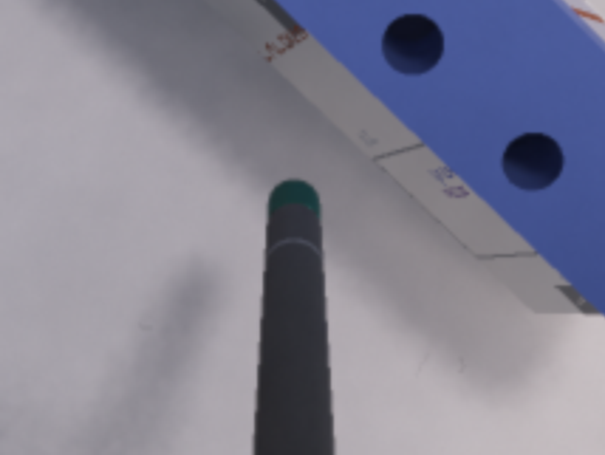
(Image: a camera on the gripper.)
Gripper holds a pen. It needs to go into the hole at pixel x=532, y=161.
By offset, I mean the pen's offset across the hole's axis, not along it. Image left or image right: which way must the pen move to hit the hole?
Image right
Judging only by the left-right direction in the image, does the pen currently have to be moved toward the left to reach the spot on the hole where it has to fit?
No
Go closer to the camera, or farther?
Closer.
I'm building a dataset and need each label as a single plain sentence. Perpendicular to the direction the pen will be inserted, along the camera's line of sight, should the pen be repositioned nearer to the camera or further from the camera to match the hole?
It should be repositioned nearer to the camera.
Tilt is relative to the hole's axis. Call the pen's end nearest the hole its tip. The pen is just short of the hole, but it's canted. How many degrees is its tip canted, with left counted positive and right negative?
+4.0°
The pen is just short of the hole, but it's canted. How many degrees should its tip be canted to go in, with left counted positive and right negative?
-4.0°
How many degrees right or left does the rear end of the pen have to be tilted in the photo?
4.0° left.
